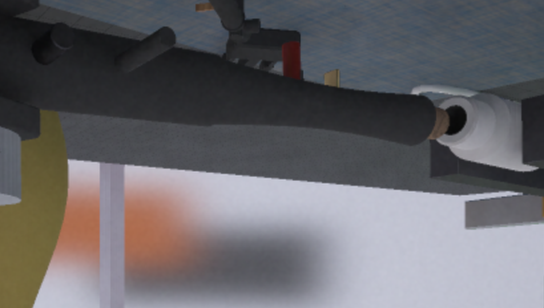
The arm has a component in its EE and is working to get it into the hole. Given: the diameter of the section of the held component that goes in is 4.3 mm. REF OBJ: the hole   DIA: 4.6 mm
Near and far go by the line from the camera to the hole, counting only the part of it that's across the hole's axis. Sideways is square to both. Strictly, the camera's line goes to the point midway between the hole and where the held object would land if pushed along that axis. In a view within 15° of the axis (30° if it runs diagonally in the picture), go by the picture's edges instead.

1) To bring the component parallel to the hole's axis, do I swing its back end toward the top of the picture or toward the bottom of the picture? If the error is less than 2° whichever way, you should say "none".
up
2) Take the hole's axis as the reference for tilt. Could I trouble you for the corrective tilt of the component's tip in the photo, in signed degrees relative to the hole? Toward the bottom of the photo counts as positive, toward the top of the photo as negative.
+4°
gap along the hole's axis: 11.6 mm
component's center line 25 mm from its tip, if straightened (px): (319, 92)
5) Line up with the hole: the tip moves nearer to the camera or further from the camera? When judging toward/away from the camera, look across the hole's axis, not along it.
further
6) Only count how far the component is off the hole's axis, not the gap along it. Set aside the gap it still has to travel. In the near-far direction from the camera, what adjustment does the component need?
Move it farther from the camera.
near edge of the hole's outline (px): (465, 123)
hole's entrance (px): (452, 120)
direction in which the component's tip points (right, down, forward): [0.82, -0.08, 0.57]
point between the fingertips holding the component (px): (3, 70)
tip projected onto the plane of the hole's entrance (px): (476, 134)
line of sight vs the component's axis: 35°
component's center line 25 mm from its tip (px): (309, 105)
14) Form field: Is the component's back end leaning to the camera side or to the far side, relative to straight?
The back end leans 2° to the far side.
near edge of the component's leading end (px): (448, 127)
